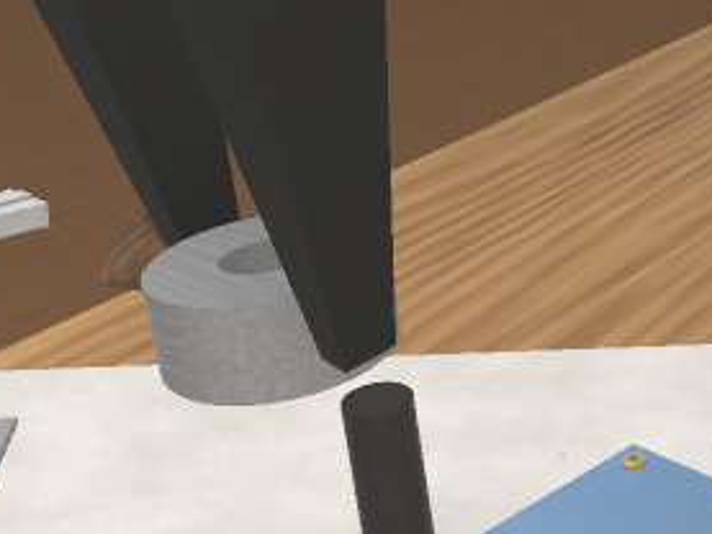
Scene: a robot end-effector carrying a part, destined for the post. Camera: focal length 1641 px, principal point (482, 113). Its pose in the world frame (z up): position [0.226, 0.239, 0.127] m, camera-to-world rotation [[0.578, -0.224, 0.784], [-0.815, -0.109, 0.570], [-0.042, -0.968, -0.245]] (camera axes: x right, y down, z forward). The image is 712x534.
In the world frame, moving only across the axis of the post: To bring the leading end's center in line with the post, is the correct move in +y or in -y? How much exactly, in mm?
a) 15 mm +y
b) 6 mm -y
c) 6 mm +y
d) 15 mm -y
b
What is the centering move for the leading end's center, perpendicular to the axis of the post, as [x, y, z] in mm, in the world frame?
[10.3, -6.4, 1.2]
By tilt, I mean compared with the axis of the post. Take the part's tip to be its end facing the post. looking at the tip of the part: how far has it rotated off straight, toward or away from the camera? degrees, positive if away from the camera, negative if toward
-2°
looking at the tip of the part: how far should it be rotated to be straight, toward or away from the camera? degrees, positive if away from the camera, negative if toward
+2°
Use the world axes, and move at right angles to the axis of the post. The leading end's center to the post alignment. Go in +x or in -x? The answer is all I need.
+x
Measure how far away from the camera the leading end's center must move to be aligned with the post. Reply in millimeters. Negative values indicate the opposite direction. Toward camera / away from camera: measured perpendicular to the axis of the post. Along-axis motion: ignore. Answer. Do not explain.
3
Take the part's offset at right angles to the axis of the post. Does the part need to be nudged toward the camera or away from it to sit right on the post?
Away from it
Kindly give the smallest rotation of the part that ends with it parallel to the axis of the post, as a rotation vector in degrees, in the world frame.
[2, -1, 0]
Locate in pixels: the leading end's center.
(281, 349)
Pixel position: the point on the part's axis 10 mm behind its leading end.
(268, 282)
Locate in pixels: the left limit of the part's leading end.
(160, 373)
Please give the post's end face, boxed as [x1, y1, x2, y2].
[340, 381, 413, 417]
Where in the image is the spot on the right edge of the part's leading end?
(400, 326)
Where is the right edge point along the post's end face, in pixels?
(413, 392)
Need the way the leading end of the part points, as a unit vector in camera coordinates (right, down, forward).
[0.14, 0.95, 0.29]
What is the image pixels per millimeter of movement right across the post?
7.1
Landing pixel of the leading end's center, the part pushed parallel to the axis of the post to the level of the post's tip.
(295, 424)
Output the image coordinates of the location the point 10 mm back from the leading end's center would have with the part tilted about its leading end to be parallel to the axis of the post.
(269, 283)
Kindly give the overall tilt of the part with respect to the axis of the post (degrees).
2
